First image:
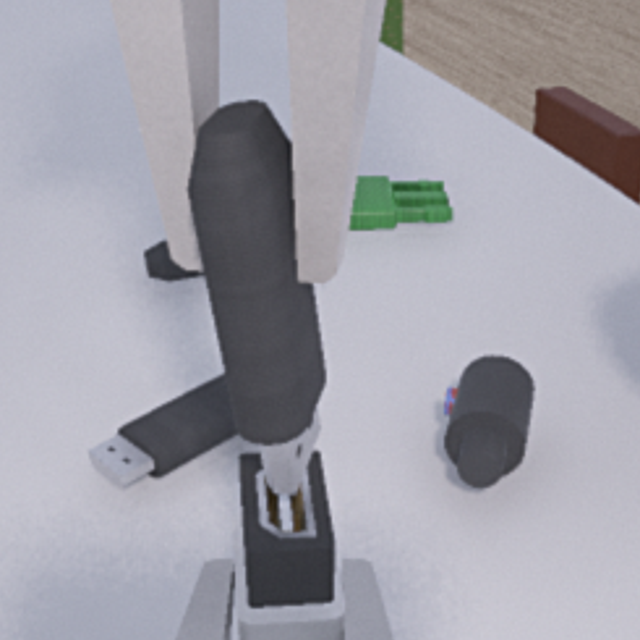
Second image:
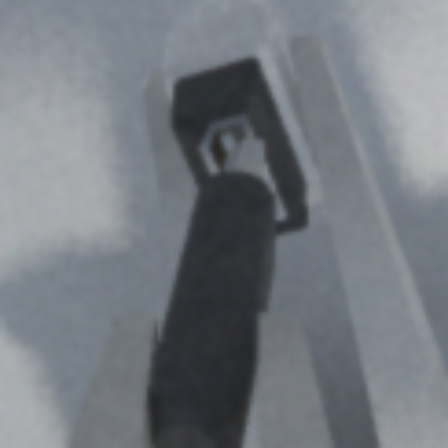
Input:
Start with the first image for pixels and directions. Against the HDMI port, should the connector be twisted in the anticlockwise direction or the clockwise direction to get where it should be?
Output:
anticlockwise

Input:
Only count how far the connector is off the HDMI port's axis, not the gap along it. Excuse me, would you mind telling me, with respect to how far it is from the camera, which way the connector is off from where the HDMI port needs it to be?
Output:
Too far from the camera

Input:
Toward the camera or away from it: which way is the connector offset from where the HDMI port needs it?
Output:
Away

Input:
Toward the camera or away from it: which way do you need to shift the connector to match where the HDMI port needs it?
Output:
Toward

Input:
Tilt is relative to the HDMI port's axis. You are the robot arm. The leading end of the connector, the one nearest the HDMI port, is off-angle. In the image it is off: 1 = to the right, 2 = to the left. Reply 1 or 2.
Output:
1

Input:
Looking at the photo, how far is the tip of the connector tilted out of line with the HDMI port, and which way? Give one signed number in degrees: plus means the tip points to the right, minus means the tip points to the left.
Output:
7°

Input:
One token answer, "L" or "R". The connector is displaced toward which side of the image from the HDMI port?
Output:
R

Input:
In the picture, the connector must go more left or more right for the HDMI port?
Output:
More left

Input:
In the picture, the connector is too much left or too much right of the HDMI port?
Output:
Too much right
